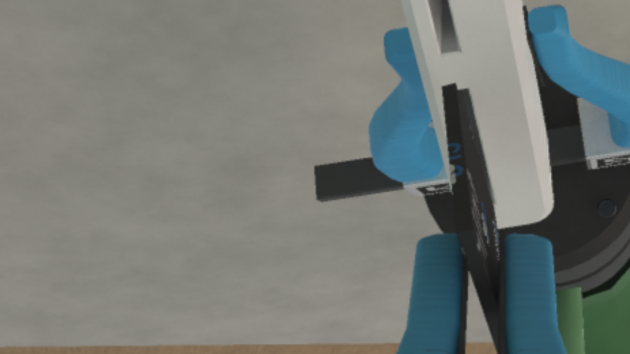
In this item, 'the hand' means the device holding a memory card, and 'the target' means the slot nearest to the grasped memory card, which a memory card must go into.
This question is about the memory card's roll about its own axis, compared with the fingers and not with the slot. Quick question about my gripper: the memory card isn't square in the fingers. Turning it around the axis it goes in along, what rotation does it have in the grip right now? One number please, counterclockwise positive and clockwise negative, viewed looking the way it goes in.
15°

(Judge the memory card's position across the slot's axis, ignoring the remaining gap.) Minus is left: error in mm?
-0.7 mm

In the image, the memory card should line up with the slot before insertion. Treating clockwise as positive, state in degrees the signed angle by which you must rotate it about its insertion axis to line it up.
+4°

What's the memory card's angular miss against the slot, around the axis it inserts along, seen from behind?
4 degrees counterclockwise

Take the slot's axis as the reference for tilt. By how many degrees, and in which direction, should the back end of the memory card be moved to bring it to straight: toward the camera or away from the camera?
6°, away from the camera

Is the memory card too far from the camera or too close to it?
Too close to the camera, by 5.5 mm.

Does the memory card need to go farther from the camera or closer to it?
Farther from the camera, by 5.5 mm.

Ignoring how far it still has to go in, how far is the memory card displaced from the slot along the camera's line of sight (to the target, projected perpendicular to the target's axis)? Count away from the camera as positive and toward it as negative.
-5.5 mm

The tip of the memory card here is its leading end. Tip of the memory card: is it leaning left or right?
Left.

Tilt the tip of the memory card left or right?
Right

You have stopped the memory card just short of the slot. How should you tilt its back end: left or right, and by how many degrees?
Left, 4°
